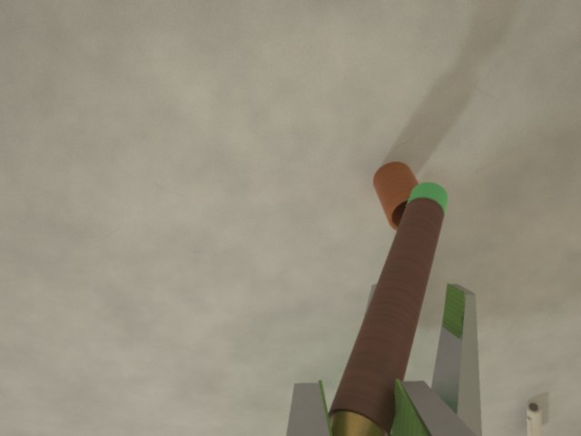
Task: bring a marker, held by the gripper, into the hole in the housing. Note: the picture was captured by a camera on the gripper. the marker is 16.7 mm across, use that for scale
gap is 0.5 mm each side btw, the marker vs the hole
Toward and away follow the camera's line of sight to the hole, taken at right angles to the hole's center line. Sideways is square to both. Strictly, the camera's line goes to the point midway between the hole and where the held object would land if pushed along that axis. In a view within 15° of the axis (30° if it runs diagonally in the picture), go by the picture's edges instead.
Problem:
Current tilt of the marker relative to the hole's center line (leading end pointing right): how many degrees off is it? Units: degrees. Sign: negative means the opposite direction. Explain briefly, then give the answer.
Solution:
Leading end at (429, 196)
50 mm back along its center line: (407, 265)
If it were straight, that would be at (473, 270)
The difference has a component of 55.4 px left
At about 2.77 px/mm, that's 55.4 / 2.77 = 20.0 mm
Its rear end leans asin(20.0 / 50) = 24° that way, so its leading end points right
Answer: 24
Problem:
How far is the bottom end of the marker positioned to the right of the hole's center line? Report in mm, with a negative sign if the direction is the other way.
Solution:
11.8
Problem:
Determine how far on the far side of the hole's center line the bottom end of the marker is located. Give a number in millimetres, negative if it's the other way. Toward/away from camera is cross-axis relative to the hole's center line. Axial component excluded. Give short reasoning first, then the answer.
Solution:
Leading end at (429, 196), hole at (410, 215)
Gap along the axis ≈ 3.4 mm
Pushed straight in, it lands at (427, 192)
Its miss has a component of 12.6 px to the near side
Scale that way ≈ 1.63 px/mm
Offset = 12.6 / 1.63 = 7.7 mm
Answer: -7.7
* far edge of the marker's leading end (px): (434, 209)
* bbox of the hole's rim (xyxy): [392, 200, 428, 229]
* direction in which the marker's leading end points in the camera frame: [0.40, -0.56, 0.73]
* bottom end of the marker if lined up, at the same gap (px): (412, 219)
